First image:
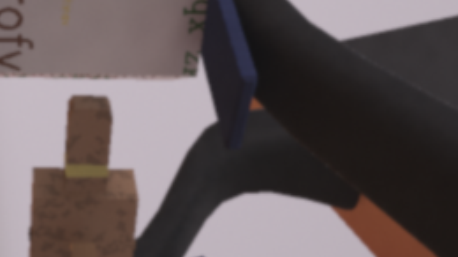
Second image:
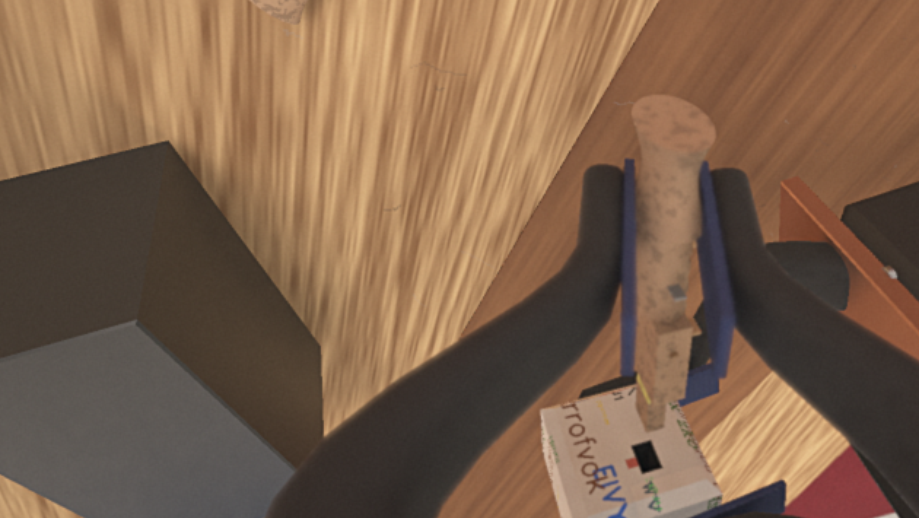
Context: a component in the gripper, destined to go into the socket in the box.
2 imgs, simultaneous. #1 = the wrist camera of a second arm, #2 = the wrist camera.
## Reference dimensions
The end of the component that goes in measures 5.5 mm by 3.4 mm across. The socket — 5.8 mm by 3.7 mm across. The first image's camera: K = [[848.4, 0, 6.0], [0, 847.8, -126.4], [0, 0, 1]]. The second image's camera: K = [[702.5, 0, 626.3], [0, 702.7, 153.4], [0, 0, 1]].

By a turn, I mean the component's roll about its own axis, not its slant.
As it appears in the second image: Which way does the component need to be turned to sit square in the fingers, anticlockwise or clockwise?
Clockwise

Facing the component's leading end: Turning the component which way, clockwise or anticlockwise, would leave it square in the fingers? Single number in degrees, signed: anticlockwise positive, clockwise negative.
19
